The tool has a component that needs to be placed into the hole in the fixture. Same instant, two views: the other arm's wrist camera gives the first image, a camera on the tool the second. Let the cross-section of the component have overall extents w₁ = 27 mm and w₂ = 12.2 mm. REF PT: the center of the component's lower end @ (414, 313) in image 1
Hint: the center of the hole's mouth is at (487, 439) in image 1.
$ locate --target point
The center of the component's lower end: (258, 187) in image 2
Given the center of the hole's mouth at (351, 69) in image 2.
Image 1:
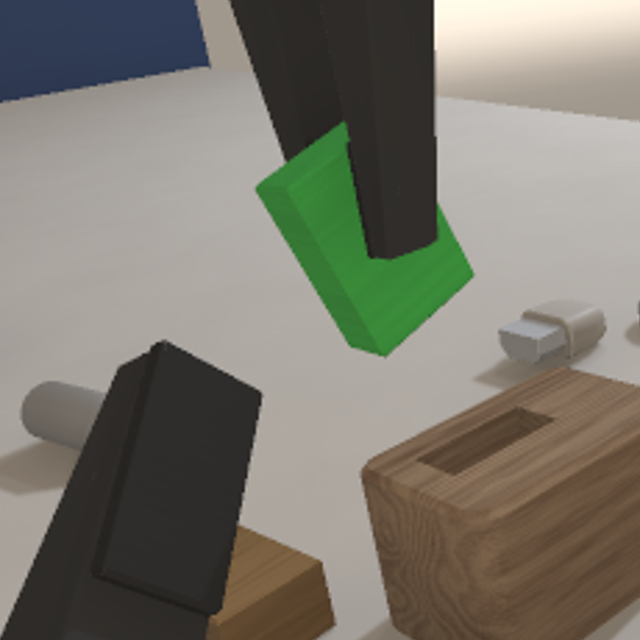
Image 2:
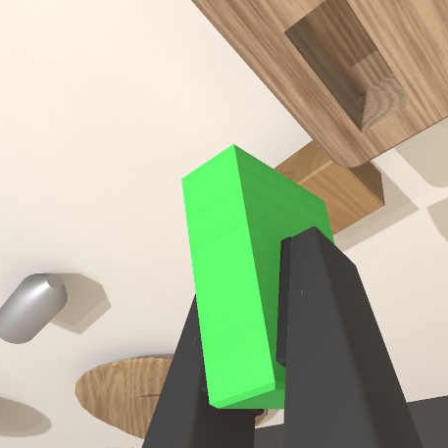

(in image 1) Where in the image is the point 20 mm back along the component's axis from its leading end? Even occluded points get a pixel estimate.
(371, 235)
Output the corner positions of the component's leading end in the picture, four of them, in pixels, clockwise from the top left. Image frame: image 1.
(356, 347), (440, 273), (471, 279), (386, 356)
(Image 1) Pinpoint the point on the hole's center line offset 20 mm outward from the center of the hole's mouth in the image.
(471, 346)
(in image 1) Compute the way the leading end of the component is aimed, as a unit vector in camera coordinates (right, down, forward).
[0.36, 0.79, 0.49]
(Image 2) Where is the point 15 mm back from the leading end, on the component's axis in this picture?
(271, 259)
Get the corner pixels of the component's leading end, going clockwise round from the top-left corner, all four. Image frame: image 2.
(187, 174), (232, 144), (318, 198), (277, 220)
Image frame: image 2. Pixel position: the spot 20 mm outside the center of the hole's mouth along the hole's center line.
(357, 131)
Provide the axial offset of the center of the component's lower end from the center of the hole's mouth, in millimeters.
22.7
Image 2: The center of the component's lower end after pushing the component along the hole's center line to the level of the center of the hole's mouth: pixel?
(264, 115)
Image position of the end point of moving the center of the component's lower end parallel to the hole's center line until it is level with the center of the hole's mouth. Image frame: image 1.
(433, 412)
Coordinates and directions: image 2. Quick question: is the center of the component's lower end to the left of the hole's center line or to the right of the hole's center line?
left
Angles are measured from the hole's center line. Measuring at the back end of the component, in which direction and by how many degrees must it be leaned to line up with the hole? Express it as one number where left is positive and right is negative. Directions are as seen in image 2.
+11°
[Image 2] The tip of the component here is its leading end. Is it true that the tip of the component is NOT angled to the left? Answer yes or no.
no
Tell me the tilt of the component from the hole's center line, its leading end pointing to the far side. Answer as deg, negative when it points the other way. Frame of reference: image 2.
-16
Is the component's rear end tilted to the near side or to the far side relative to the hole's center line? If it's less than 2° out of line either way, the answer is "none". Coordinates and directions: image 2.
far side
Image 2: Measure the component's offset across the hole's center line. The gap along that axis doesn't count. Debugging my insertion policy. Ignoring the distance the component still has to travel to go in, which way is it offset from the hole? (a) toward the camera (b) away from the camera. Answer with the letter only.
b
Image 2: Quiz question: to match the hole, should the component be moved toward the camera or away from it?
Toward it
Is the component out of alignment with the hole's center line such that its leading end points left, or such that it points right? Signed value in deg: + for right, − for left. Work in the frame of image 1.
16
